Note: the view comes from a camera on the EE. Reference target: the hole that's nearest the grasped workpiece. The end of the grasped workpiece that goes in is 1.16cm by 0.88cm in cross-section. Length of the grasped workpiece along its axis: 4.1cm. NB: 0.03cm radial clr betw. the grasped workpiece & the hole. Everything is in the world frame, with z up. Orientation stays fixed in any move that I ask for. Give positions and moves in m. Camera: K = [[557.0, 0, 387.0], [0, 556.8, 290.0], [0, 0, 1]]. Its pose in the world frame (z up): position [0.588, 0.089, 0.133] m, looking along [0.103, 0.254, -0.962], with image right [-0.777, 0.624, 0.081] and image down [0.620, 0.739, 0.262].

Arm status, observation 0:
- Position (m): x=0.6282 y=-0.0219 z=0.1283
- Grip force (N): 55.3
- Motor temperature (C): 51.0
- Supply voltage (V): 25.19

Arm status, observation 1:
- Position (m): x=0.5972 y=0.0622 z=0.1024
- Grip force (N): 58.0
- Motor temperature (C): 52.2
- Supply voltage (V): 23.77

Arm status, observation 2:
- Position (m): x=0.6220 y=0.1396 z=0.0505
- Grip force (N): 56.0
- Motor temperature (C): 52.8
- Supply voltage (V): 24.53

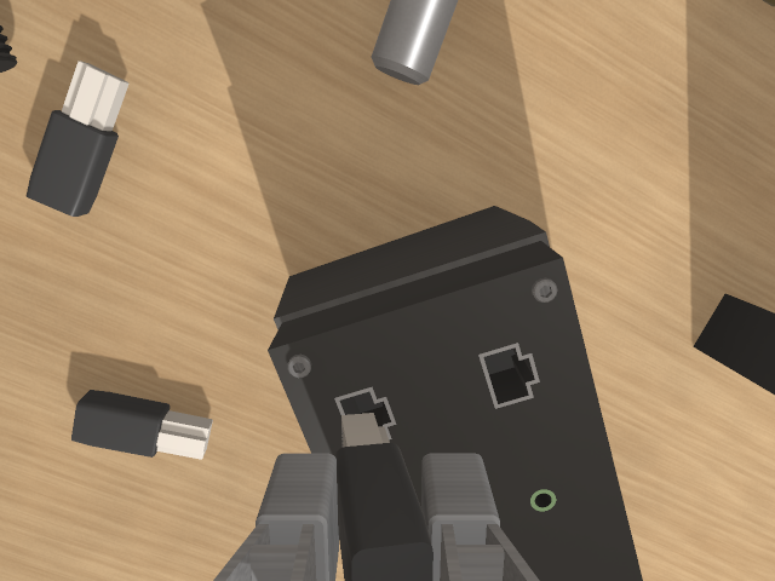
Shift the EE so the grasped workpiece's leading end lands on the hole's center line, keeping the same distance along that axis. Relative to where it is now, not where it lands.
x=0.0008 y=0.0020 z=0.0000

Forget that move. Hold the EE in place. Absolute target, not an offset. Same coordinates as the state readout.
x=0.6220 y=0.1396 z=0.0505

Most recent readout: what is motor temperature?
52.8 C
